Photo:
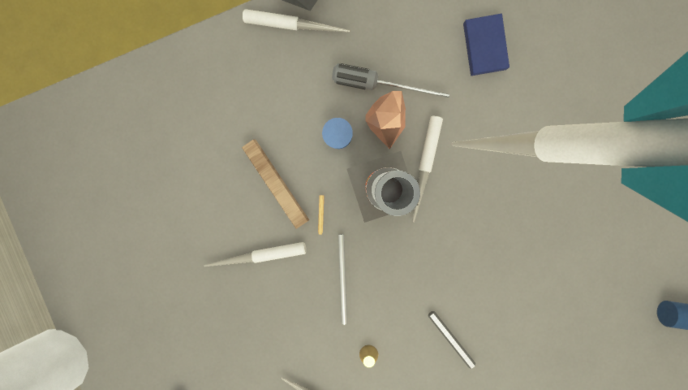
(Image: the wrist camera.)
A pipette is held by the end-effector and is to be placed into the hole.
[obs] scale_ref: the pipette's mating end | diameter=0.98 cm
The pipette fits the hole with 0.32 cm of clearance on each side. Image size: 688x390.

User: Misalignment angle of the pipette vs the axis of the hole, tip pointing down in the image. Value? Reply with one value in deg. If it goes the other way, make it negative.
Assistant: -4.9
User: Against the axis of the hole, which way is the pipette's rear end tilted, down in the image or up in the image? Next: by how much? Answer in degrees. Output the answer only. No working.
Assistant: 4.9 degrees down
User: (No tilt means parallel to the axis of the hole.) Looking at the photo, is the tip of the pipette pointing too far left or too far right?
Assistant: It's pointing too far left.
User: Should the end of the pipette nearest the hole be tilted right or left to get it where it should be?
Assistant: right
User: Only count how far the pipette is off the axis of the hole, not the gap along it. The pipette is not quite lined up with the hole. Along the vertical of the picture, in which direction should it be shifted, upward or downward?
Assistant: Downward
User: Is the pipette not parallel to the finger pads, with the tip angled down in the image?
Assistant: no
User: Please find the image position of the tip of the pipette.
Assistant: (453, 144)
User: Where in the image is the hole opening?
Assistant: (397, 193)
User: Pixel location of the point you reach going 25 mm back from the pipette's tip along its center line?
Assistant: (489, 144)
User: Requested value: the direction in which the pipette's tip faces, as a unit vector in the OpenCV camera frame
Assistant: [-0.35, -0.13, 0.93]
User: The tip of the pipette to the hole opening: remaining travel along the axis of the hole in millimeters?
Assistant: Hard to tell when looking along the axis: roughly 0 to 7 mm. A side view would settle it.
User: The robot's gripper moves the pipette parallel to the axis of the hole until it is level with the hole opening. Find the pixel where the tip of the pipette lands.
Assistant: (451, 144)
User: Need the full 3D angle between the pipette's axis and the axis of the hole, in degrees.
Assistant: 23.4
